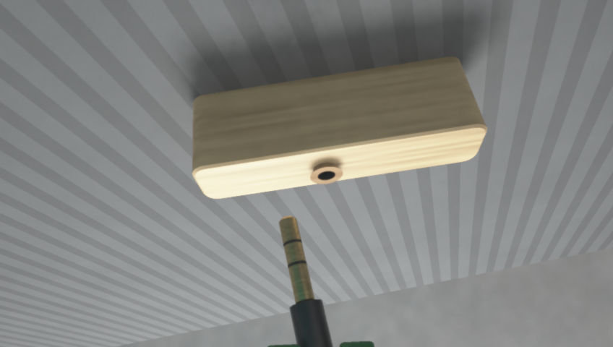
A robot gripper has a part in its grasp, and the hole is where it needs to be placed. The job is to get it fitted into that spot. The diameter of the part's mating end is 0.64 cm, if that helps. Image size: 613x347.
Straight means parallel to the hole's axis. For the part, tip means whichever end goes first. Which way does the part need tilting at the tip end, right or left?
Right

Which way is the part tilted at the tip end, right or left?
Left

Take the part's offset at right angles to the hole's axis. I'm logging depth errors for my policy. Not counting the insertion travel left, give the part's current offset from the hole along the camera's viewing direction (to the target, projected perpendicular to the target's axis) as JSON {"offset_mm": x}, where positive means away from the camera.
{"offset_mm": -2.4}

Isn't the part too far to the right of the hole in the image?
No

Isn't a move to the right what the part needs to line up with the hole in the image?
Yes

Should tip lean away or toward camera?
away
